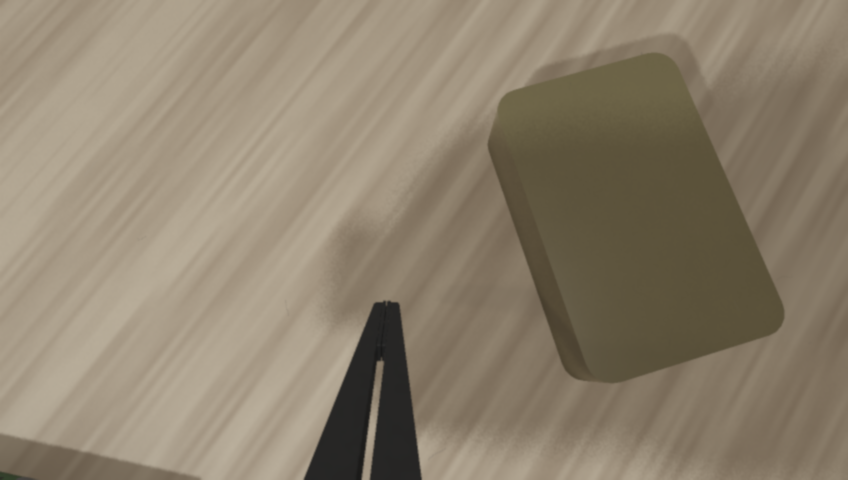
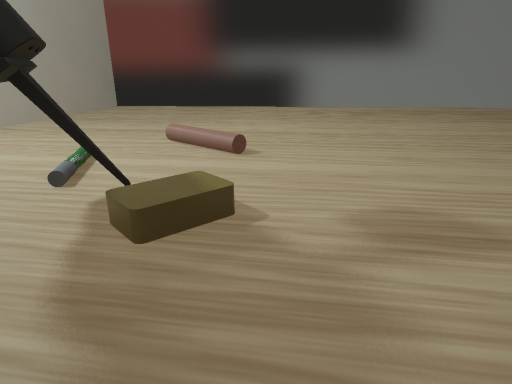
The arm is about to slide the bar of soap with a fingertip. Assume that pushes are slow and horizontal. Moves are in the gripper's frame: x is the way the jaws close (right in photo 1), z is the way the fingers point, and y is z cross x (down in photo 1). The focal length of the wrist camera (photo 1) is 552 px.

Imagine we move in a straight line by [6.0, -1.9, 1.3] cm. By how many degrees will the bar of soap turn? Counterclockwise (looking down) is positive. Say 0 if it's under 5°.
0

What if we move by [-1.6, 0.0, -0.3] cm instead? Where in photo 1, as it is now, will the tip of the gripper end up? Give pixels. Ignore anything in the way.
[328, 312]

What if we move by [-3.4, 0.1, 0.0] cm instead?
[265, 312]

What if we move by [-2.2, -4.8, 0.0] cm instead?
[290, 134]

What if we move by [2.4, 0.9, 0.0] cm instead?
[474, 337]

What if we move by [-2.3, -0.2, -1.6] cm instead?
[287, 332]
